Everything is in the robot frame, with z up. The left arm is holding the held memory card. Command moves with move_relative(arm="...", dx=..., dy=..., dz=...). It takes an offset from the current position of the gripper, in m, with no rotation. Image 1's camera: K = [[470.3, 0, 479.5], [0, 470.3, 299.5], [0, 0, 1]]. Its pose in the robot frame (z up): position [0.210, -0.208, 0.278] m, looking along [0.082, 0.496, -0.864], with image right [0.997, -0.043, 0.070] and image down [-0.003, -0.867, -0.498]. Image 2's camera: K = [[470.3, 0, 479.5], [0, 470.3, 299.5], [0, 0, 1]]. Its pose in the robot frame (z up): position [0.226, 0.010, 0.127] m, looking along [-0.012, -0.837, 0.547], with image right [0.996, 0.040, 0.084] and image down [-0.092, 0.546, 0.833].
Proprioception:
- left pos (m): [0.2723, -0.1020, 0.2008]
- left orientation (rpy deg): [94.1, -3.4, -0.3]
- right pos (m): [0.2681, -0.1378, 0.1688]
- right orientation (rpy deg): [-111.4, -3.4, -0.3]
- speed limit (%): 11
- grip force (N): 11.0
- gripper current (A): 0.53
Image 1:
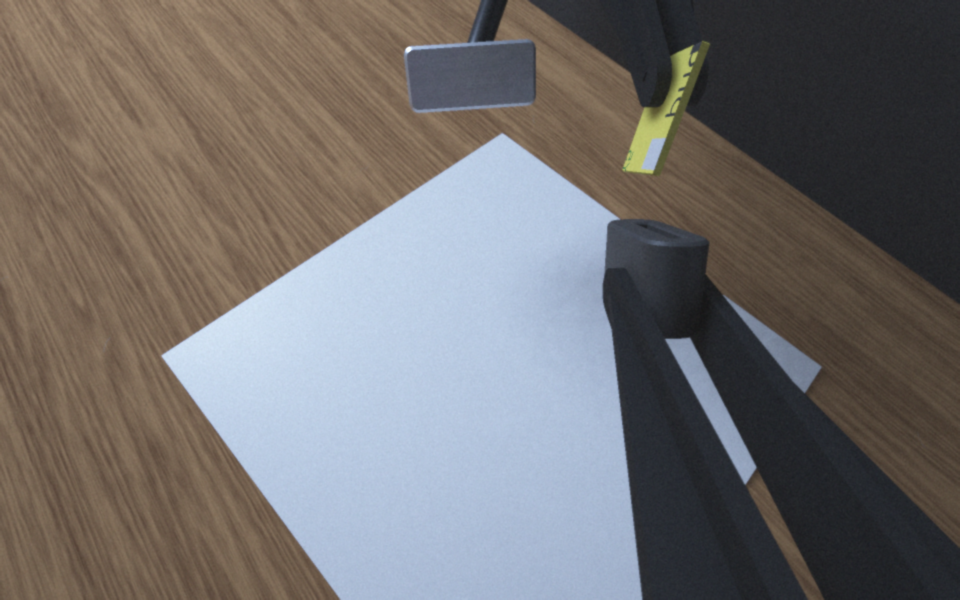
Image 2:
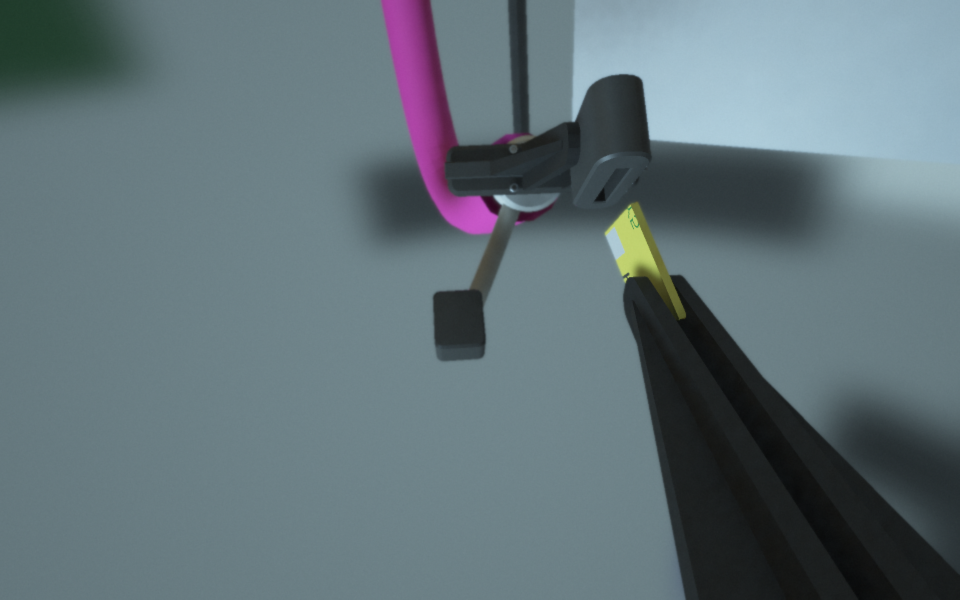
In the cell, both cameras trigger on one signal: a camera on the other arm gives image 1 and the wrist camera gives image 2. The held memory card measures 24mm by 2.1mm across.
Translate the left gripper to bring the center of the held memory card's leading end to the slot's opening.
move_relative(arm="left", dx=0.0023, dy=-0.0180, dz=-0.0025)
